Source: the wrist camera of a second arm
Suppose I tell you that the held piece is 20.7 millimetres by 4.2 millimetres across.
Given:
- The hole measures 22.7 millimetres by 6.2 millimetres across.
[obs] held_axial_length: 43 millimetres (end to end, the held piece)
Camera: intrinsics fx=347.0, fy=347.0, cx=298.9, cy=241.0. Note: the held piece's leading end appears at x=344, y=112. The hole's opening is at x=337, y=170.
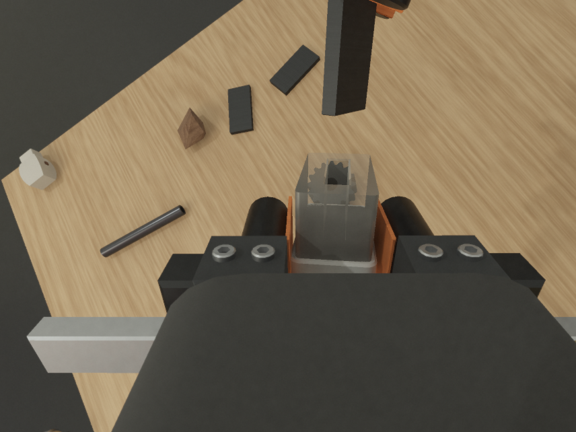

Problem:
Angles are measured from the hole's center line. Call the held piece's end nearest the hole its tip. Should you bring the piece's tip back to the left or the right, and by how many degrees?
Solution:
The right, 1.6°
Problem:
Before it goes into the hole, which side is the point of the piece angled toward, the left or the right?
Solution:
It's angled toward the left.
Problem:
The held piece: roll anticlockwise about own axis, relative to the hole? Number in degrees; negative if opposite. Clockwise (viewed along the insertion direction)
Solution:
-26.2
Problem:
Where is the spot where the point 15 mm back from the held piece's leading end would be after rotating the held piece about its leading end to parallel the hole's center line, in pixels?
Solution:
x=348, y=55
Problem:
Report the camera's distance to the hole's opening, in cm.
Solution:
10.0 cm
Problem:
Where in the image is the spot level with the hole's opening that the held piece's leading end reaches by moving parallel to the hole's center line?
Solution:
x=342, y=156
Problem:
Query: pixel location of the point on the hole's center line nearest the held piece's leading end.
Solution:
x=340, y=121
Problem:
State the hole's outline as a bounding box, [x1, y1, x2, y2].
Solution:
[324, 158, 349, 184]
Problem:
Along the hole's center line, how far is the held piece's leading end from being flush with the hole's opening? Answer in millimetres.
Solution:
13.2 mm
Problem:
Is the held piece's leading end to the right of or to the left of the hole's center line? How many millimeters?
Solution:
1.1 mm right
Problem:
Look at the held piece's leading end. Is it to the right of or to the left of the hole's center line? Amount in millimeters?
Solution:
1.1 mm right
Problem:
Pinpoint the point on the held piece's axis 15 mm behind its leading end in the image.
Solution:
x=349, y=55
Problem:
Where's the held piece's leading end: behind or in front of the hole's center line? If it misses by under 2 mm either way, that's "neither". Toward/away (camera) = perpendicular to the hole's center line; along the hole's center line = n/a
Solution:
Behind
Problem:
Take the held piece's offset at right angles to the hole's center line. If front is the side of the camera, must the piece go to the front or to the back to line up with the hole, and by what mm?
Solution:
To the front, 15.1 mm.
